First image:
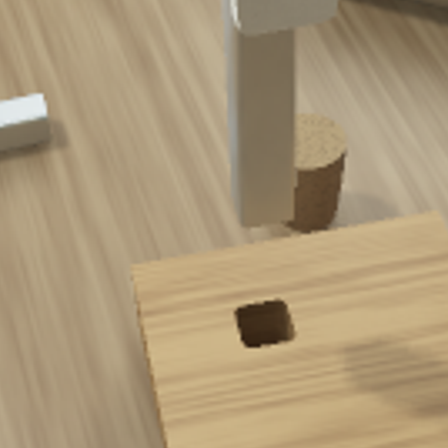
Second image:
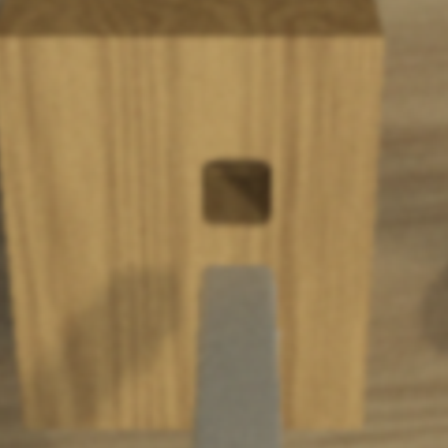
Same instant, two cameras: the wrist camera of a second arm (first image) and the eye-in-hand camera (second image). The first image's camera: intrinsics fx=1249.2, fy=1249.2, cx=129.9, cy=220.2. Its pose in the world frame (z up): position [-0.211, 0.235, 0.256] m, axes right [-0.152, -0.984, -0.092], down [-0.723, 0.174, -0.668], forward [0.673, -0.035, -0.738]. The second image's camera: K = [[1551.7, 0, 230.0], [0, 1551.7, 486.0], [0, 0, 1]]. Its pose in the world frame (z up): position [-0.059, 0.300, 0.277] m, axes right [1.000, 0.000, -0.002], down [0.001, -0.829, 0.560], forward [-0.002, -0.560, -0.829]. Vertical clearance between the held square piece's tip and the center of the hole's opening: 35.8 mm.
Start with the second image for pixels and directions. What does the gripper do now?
It's lined up and straight, so push it straight in.
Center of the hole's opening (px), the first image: (264, 323)
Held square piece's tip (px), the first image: (262, 204)
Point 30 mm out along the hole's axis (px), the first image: (262, 225)
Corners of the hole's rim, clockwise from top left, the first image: (232, 307), (285, 297), (298, 340), (243, 350)
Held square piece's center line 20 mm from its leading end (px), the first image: (261, 125)
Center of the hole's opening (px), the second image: (236, 193)
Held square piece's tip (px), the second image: (237, 299)
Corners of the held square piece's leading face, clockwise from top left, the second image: (199, 265), (275, 265), (273, 332), (200, 332)
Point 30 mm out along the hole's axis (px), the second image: (236, 279)
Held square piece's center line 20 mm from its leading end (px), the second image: (236, 372)
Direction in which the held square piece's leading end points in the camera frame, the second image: [0.00, -0.56, 0.83]
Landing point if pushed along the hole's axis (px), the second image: (236, 193)
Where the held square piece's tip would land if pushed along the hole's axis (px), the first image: (265, 323)

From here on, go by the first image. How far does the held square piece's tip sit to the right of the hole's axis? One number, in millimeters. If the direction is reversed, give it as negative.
+0.1
